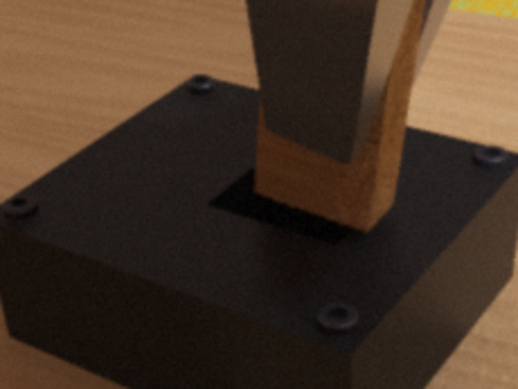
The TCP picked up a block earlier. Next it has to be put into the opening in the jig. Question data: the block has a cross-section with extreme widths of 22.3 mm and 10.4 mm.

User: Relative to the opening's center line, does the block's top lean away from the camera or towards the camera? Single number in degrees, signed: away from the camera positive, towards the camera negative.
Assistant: -2

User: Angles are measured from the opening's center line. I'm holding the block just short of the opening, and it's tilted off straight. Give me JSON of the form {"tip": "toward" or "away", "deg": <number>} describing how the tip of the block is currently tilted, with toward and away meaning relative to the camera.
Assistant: {"tip": "away", "deg": 2}

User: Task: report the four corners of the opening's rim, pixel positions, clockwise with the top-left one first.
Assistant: [205, 205], [252, 167], [379, 203], [336, 246]

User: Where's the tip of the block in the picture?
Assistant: [323, 201]

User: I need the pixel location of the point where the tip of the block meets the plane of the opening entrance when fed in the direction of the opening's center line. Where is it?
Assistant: [323, 212]

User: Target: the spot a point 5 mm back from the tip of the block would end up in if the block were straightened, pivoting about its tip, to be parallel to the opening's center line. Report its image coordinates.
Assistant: [323, 177]

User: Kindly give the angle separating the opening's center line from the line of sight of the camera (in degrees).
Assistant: 58

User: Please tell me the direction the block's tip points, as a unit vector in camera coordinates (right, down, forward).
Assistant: [-0.03, 0.74, 0.67]

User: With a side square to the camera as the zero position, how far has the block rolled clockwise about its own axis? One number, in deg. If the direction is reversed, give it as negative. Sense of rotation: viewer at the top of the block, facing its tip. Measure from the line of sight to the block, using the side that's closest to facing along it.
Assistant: 24

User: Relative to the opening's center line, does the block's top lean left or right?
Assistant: right

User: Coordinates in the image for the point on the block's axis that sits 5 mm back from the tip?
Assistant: [325, 177]

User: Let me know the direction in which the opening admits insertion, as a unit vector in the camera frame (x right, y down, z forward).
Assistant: [0.06, 0.77, 0.64]

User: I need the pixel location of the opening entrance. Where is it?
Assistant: [291, 204]

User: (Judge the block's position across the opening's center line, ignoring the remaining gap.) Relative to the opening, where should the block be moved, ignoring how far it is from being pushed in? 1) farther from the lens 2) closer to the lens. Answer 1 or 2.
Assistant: 1

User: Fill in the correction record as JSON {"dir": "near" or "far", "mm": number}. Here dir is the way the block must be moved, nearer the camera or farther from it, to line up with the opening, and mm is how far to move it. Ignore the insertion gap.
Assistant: {"dir": "far", "mm": 3.1}

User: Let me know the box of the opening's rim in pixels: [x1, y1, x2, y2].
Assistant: [205, 167, 379, 246]
